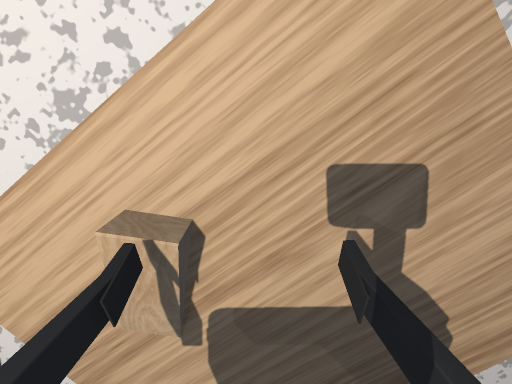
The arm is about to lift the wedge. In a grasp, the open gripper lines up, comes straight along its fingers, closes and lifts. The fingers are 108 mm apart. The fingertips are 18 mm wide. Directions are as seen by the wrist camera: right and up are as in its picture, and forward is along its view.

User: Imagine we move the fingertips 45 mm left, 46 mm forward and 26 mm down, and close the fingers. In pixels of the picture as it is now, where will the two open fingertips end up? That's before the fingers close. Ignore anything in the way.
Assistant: (104, 275) and (255, 273)

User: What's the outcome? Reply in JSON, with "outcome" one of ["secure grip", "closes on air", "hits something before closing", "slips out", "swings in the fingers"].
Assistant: {"outcome": "secure grip"}
